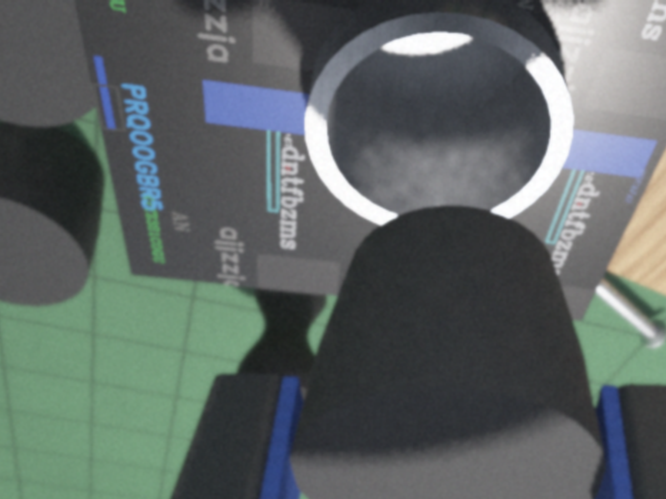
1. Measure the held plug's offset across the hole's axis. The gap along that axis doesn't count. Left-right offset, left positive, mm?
-1.3 mm
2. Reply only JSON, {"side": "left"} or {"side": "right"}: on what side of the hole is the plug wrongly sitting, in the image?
{"side": "right"}
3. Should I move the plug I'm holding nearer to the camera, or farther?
I should move it nearer.
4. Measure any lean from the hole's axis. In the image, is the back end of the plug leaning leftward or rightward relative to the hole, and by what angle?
Leftward, 2.5°
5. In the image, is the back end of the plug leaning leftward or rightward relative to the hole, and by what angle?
Leftward, 2.5°
